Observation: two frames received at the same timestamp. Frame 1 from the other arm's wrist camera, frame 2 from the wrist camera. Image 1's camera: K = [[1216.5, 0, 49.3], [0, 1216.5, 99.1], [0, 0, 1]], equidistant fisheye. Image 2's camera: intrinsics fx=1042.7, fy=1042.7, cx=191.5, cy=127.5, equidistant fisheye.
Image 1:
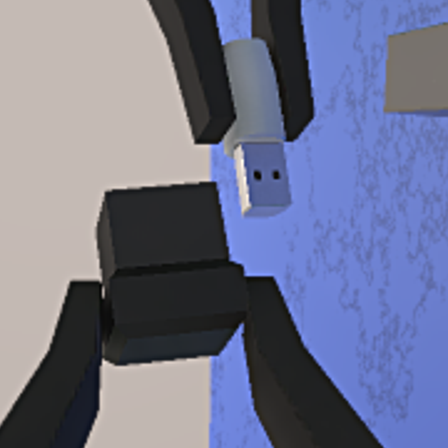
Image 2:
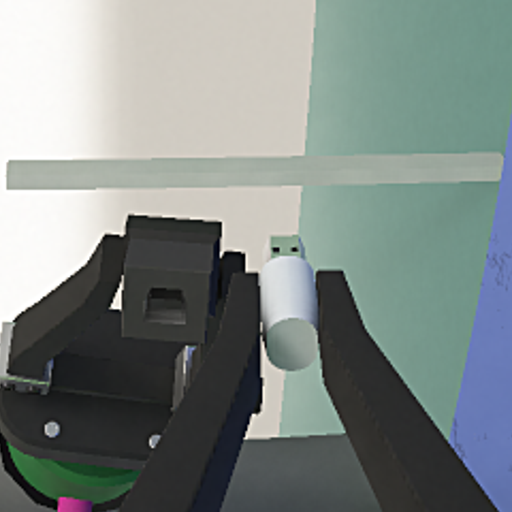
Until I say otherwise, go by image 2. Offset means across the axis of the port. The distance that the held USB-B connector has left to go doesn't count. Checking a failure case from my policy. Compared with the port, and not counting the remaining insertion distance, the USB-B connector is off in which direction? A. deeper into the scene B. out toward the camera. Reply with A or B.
B
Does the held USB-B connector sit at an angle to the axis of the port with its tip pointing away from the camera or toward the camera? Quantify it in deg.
5.3° toward
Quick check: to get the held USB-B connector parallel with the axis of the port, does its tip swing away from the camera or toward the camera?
away
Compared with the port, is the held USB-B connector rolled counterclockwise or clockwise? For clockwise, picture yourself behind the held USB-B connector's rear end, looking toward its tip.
counterclockwise
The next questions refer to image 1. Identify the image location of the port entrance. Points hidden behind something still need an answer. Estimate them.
[153, 205]
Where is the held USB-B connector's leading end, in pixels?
[264, 212]
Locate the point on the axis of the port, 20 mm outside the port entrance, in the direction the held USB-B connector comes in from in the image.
[136, 95]
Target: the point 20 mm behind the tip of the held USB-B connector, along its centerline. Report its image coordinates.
[249, 107]
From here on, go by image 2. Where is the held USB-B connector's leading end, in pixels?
[284, 251]
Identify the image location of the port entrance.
[165, 305]
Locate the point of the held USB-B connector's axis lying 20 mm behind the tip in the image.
[288, 307]
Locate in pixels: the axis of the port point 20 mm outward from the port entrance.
[157, 356]
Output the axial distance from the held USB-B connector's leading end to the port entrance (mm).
2.8
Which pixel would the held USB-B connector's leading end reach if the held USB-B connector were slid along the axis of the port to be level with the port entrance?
[283, 245]
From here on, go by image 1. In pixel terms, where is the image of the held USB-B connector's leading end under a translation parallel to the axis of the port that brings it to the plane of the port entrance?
[267, 226]
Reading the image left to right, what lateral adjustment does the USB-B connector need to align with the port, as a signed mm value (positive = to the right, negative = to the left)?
-18.2 mm
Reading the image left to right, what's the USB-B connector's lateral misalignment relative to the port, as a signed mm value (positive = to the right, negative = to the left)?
+18.2 mm
